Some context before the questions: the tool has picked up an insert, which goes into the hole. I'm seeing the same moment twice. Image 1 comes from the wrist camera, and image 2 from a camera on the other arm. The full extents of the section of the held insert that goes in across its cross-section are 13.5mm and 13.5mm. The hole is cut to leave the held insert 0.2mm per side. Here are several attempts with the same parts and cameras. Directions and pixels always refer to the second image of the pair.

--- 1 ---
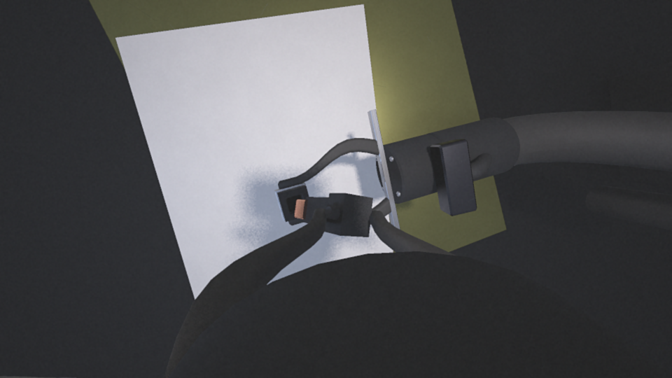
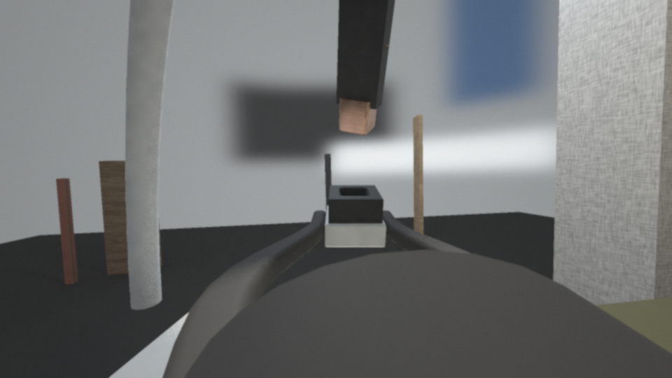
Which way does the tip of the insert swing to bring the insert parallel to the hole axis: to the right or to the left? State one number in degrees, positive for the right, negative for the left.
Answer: 3
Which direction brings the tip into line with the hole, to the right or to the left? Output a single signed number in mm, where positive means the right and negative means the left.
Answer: -0.8
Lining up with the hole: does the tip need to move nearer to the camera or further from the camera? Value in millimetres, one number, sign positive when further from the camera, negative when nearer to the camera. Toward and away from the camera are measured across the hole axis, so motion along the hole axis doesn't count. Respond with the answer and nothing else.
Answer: 1.6
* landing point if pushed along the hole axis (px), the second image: [355, 192]
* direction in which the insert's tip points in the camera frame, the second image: [-0.03, 0.83, 0.56]

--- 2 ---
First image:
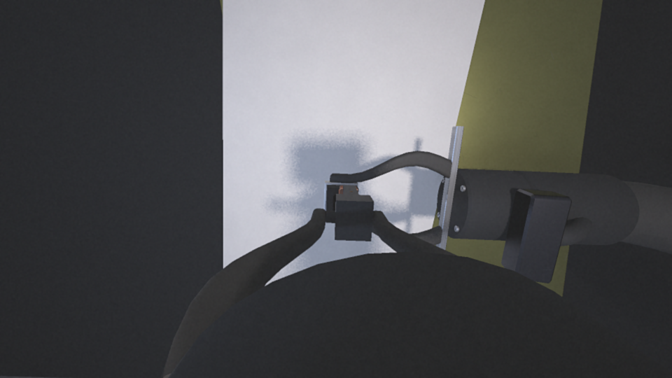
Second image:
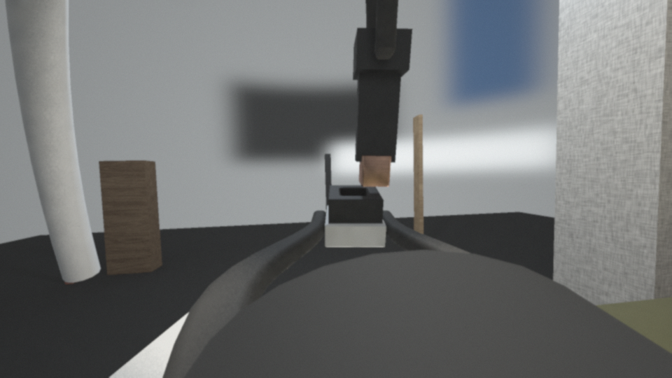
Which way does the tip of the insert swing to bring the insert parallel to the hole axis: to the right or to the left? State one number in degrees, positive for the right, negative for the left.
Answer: 0
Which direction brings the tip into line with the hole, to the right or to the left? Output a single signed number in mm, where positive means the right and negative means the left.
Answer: -9.5
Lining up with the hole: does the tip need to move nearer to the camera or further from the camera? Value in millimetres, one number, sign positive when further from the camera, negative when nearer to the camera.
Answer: 2.3
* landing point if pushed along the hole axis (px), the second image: [372, 193]
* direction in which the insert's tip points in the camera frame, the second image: [-0.02, 0.98, 0.21]

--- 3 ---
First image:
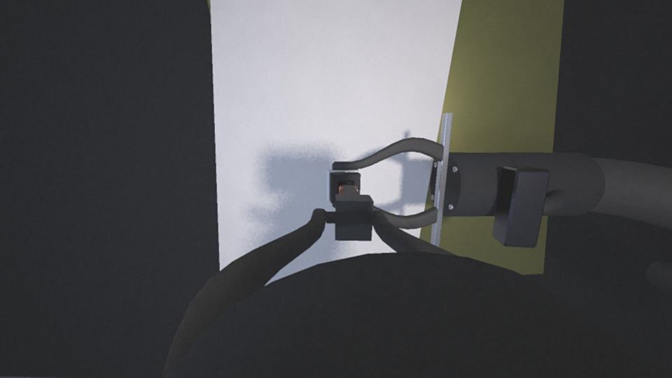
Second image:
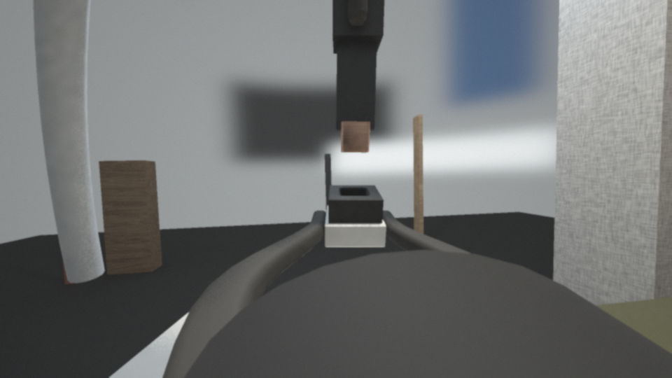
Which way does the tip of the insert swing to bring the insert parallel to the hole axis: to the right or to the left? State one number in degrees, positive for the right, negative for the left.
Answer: 0
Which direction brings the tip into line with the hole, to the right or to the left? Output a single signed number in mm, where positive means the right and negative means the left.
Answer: 0.2
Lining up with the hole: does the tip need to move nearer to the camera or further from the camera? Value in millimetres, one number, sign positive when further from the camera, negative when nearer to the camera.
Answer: -2.3
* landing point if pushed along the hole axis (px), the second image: [353, 190]
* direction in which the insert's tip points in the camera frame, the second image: [-0.01, 0.99, 0.14]

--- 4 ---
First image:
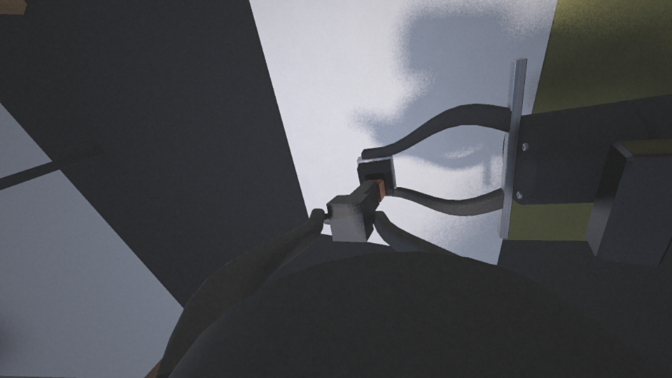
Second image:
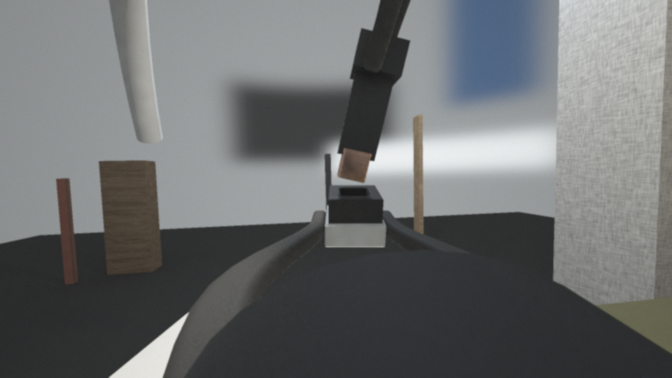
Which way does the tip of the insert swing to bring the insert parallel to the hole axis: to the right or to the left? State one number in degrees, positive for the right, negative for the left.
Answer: 12
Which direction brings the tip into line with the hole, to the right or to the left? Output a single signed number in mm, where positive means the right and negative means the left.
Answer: 2.0
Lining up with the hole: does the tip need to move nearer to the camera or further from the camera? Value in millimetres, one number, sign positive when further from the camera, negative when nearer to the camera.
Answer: 0.5
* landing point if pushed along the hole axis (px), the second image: [349, 191]
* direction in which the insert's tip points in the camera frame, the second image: [-0.22, 0.97, 0.12]

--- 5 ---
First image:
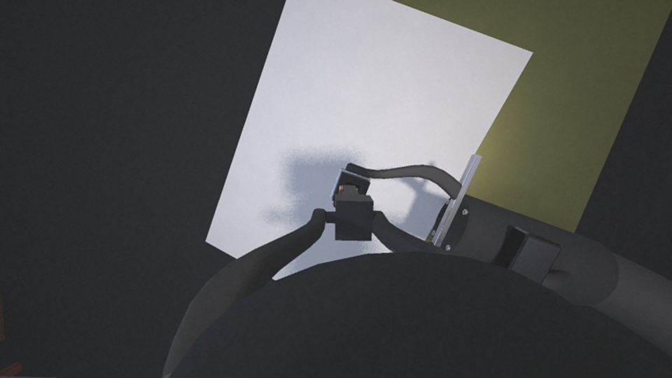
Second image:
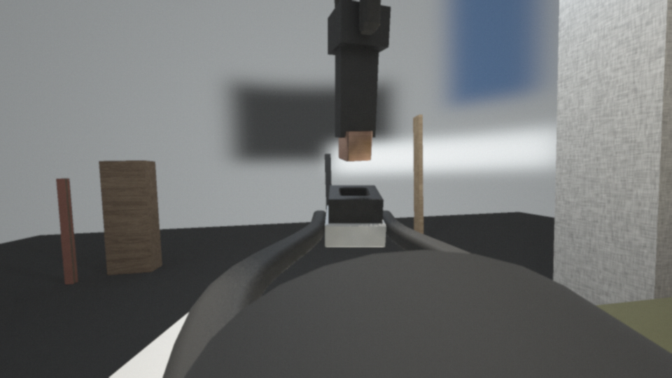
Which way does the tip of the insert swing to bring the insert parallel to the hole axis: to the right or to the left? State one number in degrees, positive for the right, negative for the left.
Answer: 0
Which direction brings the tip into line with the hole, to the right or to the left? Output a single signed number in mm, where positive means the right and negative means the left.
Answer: 0.1
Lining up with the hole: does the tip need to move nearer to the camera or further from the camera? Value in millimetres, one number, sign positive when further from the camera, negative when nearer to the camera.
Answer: -4.5
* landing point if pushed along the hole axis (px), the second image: [353, 189]
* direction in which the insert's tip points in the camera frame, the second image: [0.00, 0.96, 0.26]

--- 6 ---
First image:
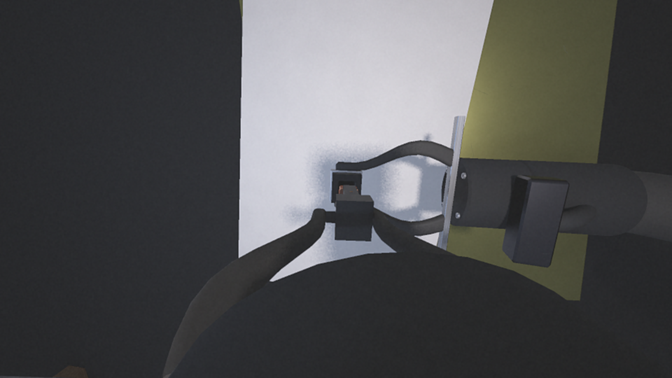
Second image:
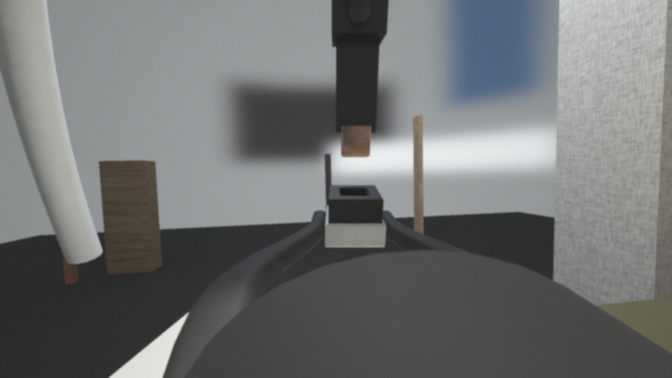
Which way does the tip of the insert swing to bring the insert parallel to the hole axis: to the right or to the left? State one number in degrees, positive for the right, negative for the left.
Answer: 0
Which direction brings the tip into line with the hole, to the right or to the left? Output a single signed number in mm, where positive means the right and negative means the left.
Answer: 0.0
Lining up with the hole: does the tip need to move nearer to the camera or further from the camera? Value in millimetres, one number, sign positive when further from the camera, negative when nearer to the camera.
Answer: 0.0
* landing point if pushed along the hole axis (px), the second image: [353, 191]
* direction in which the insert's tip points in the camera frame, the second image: [0.00, 0.96, 0.27]
